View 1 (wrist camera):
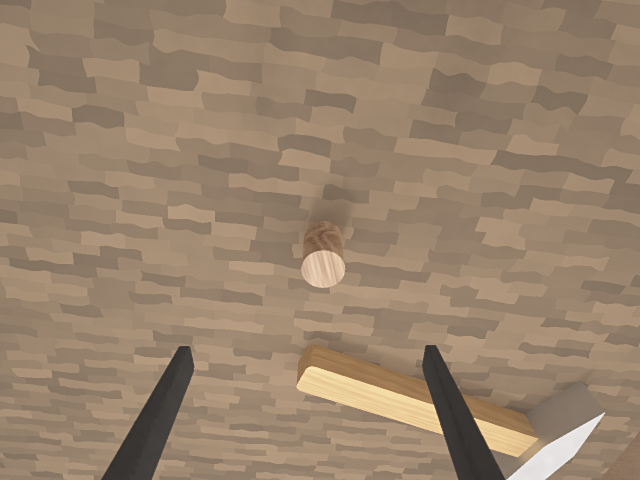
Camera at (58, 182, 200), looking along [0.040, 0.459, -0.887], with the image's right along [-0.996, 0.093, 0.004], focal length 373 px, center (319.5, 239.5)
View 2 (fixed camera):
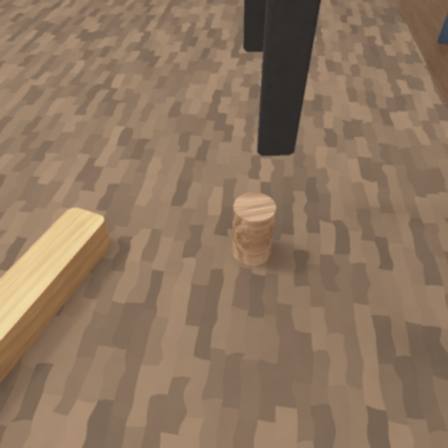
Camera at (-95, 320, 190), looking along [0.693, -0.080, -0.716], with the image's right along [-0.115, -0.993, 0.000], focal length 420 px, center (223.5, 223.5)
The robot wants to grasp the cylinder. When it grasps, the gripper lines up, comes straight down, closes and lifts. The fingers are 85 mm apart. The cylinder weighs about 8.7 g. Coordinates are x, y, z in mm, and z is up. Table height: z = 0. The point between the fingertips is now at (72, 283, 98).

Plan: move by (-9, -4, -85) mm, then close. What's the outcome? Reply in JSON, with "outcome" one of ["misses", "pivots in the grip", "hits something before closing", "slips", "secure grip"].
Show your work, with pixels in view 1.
Open fingertips: (250, 238) and (401, 238)
Their height above the table: 13 mm
Way in: clear.
The fingers overlap it by 23 mm from their tips.
Width at the pads: 22 mm
Once gripped, the pads press on it about 5° from head-on.
Weight: about 8.7 g
Center of mass: (322, 252), 7 mm horizontally from the middle of where it's gripped
The pads can hold that.
Answer: {"outcome": "secure grip"}

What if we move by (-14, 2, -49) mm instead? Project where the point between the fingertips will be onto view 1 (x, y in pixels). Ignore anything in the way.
(338, 282)
